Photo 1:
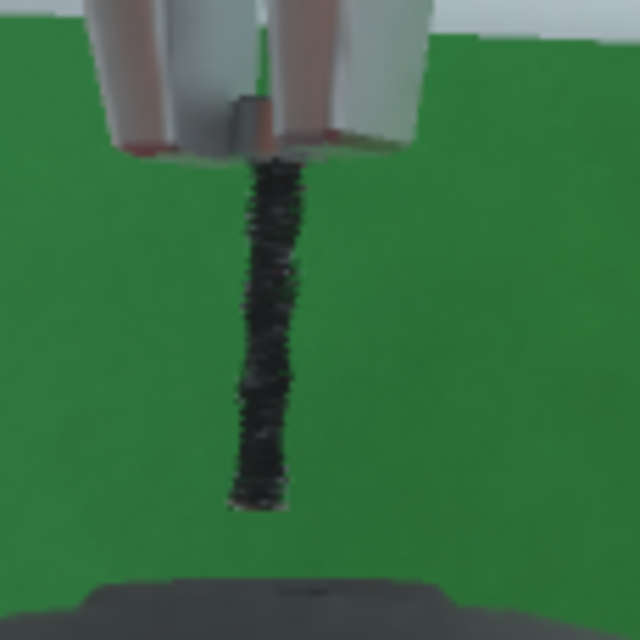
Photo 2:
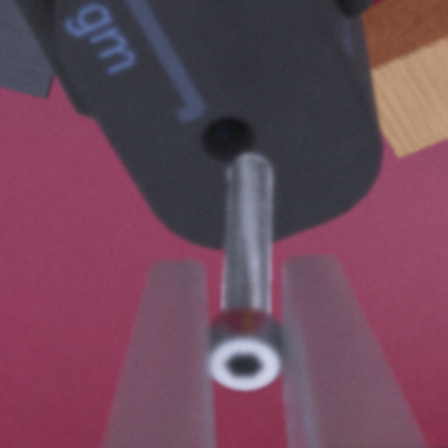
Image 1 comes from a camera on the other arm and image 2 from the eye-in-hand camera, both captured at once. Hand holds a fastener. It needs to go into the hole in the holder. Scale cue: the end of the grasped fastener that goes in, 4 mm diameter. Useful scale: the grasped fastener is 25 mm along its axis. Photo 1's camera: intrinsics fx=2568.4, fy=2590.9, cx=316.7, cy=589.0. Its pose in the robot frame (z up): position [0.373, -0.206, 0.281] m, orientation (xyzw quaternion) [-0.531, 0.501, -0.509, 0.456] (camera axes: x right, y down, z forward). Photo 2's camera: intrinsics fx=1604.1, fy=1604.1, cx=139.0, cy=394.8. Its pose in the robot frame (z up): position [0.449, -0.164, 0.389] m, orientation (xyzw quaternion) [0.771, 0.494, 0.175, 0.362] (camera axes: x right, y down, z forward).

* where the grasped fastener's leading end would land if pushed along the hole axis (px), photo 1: [258, 592]
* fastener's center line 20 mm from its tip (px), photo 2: [245, 323]

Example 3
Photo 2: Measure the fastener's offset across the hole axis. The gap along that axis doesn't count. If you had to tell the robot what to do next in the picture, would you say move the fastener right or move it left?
I'd say move it left.

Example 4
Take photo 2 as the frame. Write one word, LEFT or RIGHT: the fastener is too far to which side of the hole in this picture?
RIGHT
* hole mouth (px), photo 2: [228, 139]

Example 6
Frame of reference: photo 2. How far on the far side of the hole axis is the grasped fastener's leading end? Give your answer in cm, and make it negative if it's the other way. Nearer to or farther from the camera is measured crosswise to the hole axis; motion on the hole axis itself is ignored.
-0.01
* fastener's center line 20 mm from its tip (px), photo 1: [276, 180]
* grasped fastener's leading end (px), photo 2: [250, 170]

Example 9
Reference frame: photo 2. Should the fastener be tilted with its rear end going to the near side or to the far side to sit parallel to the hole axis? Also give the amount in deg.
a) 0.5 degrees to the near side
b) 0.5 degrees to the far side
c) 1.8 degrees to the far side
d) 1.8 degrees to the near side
d

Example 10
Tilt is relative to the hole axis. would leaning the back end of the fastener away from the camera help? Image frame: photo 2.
no
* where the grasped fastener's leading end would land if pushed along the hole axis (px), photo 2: [248, 136]
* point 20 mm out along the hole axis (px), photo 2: [234, 279]

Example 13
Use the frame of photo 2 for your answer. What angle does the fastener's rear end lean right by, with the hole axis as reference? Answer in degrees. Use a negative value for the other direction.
-3.4

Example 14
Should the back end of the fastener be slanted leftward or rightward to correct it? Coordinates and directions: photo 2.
It should be slanted rightward.
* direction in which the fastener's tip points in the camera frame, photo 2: [0.07, -0.72, 0.69]
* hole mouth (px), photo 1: [287, 593]
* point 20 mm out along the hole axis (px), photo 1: [285, 264]
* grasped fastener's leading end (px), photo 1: [257, 509]

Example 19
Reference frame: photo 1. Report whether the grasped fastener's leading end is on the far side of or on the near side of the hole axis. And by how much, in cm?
far side, 0.06 cm

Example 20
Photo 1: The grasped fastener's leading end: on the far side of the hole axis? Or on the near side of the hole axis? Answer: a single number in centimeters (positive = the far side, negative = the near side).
0.06
